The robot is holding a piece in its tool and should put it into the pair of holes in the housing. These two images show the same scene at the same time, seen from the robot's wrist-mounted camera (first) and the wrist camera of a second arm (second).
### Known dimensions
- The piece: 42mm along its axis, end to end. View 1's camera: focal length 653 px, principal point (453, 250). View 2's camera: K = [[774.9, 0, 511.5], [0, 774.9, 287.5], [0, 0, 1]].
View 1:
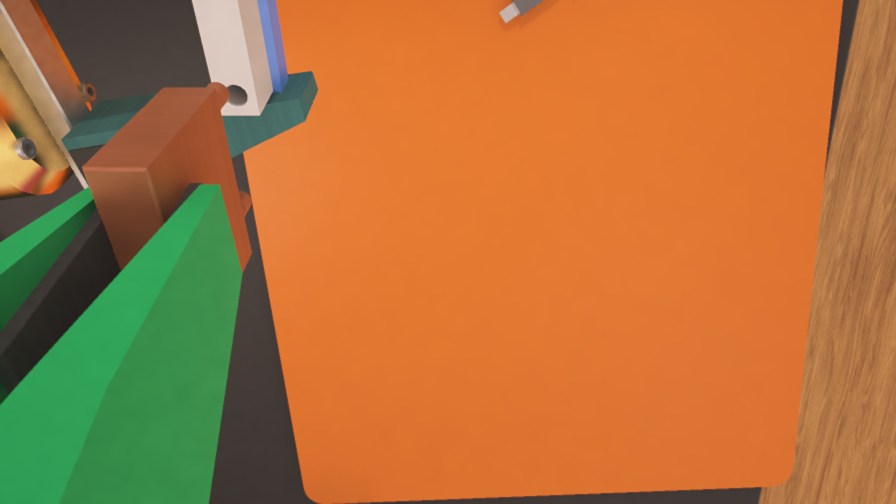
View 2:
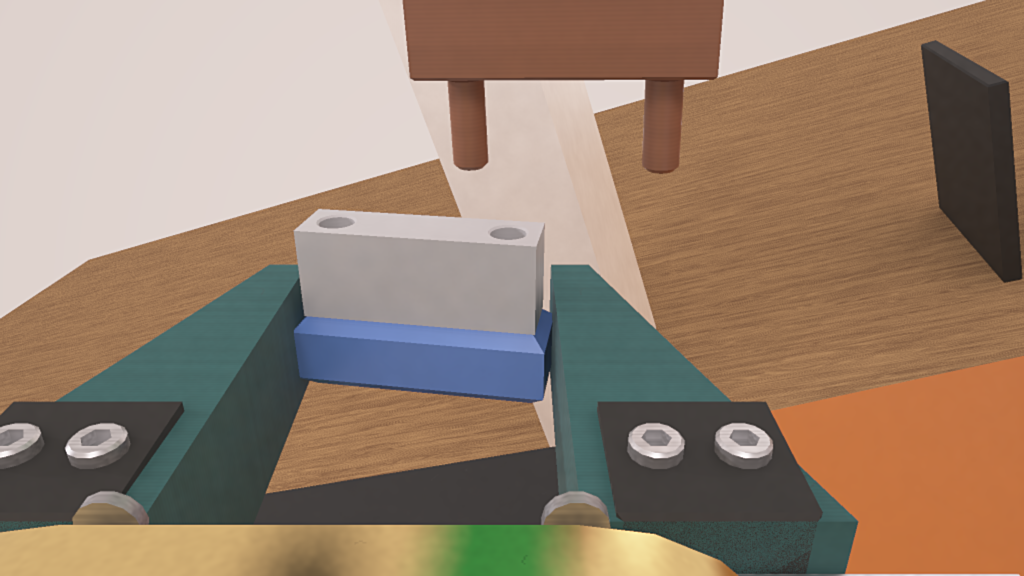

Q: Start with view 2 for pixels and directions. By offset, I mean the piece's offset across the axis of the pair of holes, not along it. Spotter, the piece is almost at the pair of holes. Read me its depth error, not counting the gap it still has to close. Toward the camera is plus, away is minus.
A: +4 mm
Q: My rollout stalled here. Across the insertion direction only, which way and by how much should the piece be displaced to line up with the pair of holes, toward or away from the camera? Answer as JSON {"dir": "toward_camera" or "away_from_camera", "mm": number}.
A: {"dir": "away_from_camera", "mm": 4}
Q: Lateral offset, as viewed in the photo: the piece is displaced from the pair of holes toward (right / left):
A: Right
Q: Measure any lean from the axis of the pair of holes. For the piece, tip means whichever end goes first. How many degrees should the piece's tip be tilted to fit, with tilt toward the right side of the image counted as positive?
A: -2.3°
